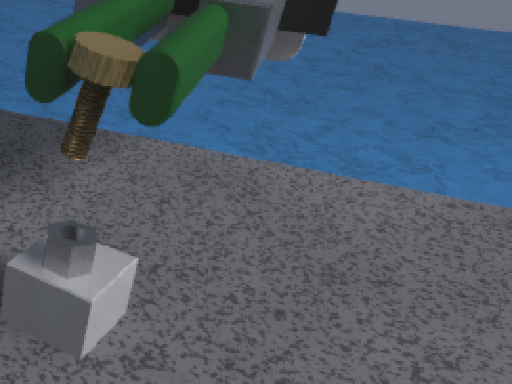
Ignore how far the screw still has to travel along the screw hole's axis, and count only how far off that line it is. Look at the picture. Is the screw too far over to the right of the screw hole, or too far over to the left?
left

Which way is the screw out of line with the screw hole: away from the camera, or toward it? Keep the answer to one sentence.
It is out of line toward the camera.

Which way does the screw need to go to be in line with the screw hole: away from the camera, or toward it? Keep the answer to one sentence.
It needs to go away from the camera.

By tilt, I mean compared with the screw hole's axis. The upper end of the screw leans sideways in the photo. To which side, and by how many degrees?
Right, 10°
